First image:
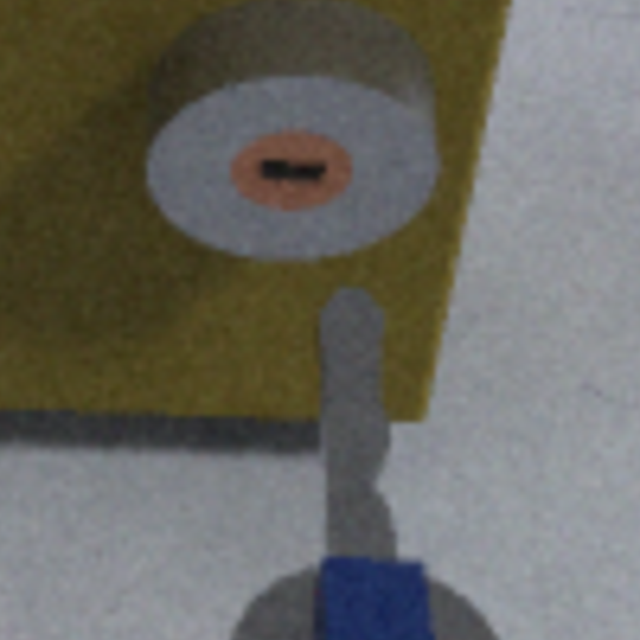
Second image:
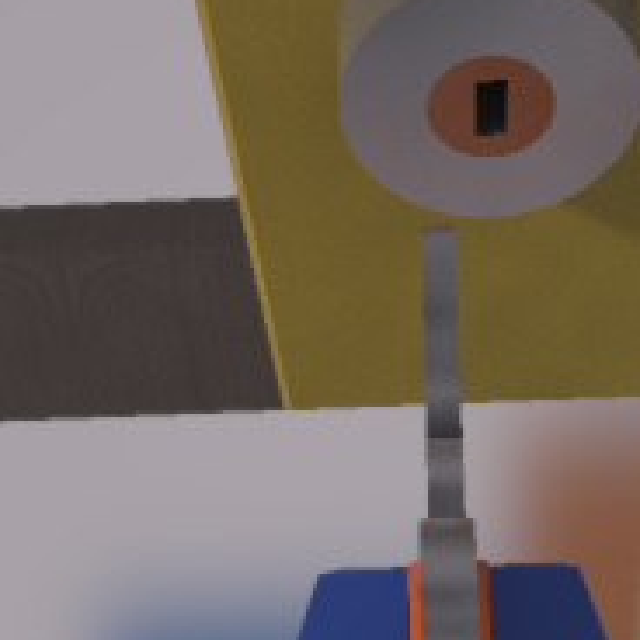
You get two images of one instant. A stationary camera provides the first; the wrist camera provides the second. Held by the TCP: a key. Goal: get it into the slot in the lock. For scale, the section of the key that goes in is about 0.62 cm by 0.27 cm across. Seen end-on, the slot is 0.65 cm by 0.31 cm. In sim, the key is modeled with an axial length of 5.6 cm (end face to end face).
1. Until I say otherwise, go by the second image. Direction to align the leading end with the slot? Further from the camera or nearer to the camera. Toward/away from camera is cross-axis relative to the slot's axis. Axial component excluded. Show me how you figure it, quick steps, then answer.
The second image: leading end at x=438, y=231, slot at x=490, y=108
The first image: leading end at x=350, y=295, slot at x=291, y=171
Let g be the gap along the axis, d the offset away from the second image's camera, and s the offset to the right in the second image
s ≈ -5.2 mm
In the second image it looks 9.5 mm out along the axis: 0.68 g + 0.74 d + 0.02 s = 9.5
In the first image it looks 5.2 mm across the axis (right is positive): -1.0 d - 0.09 s = 5.2
Solving: g = 19.3 mm, d = -4.7 mm
Final answer: Further
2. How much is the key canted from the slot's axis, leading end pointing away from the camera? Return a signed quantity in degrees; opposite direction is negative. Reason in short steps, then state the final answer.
Leading end at x=438, y=231
30 mm back along its center line: x=447, y=532
If it were straight, that would be at x=447, y=532
The difference has a component of 0.0 px further from the camera
At about 6.97 px/mm, that's 0.0 / 6.97 = 0.0 mm
Its tail end leans asin(0.0 / 30) = 0° that way
Final answer: 0
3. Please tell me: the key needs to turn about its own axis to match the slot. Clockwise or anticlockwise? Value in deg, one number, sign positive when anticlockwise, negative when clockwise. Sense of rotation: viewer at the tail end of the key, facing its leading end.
1
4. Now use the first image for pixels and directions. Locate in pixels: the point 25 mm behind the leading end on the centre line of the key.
x=359, y=514
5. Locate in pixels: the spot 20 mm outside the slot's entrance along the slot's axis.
x=296, y=331
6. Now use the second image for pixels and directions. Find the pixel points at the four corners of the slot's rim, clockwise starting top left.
x=474, y=81, x=507, y=79, x=506, y=133, x=475, y=135
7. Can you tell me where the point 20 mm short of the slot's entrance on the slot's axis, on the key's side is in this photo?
x=500, y=271
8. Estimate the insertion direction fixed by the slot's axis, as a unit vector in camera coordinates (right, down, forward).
[-0.03, -0.88, 0.47]
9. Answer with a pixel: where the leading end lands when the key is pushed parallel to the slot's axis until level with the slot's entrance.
x=433, y=70
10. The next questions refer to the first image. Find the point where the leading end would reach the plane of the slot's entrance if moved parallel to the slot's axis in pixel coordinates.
x=344, y=138
